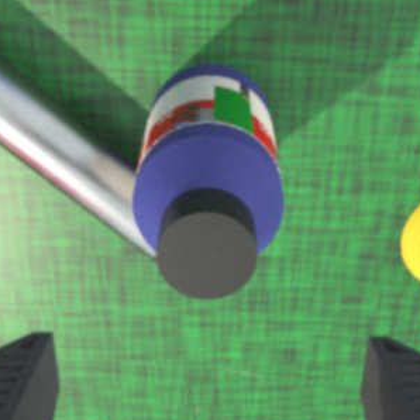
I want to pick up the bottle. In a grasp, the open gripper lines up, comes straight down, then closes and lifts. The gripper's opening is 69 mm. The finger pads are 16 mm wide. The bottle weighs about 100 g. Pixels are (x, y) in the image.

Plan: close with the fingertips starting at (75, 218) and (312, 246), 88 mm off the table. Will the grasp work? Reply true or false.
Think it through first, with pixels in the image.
Way in: clear.
The fingers overlap it by 14 mm from their tips.
Width at the pads: 27 mm
Once gripped, the pads press on it head-on.
Weight: about 100 g
Center of mass: (208, 170), 0 mm horizontally from the middle of where it's gripped
The pads can hold that.
Answer: true
